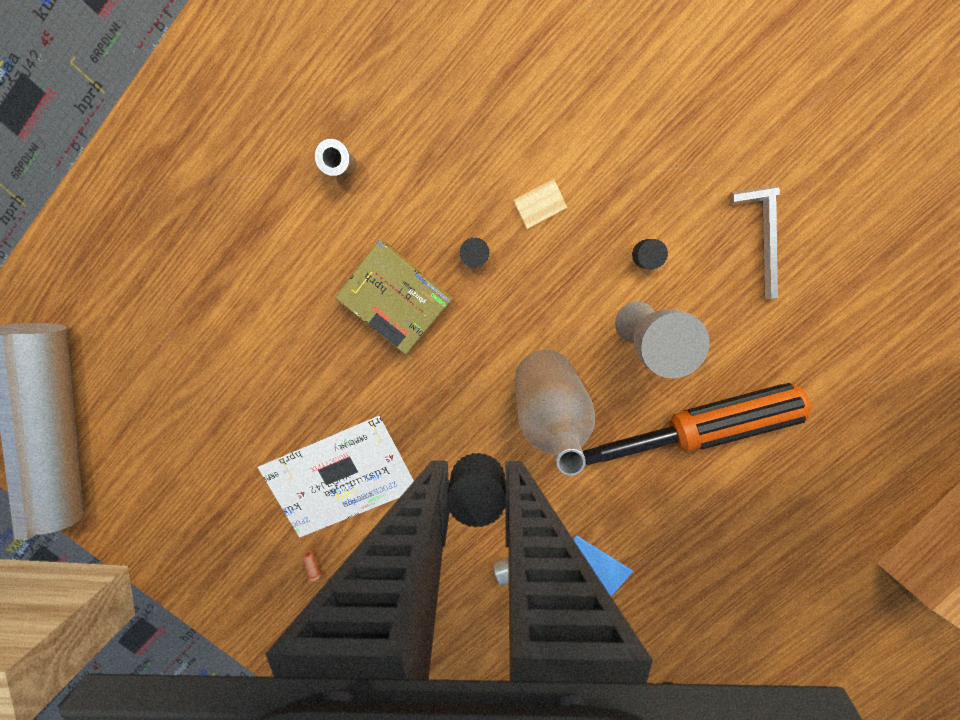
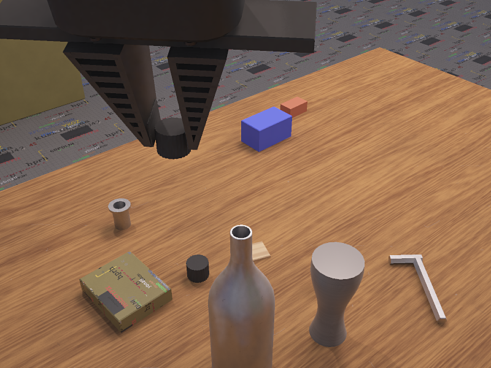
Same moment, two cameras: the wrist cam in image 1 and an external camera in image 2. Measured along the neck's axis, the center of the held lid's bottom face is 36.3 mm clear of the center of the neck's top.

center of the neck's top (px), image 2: [241, 231]
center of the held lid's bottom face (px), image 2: [174, 149]
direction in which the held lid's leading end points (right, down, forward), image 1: [0.00, -0.24, 0.97]
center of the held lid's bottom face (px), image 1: [477, 477]
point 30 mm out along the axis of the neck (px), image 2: [240, 181]
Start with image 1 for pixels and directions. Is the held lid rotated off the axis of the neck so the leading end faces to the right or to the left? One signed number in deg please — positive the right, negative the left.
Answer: -1
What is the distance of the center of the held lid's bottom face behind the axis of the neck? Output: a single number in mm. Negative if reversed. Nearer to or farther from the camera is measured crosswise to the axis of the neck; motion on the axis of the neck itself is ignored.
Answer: -16.7
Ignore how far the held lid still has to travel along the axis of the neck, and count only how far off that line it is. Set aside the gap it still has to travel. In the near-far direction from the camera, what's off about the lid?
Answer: It's too near the camera.
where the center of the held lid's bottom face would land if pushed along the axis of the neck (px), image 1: [482, 430]
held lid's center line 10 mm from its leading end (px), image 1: [476, 496]
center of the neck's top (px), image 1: [571, 462]
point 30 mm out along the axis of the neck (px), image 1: [584, 506]
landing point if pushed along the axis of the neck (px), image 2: [179, 210]
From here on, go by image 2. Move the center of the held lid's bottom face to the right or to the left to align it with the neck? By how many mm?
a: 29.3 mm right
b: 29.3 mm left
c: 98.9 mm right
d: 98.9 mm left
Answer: a
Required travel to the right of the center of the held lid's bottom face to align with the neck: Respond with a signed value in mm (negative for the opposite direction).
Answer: 29.3
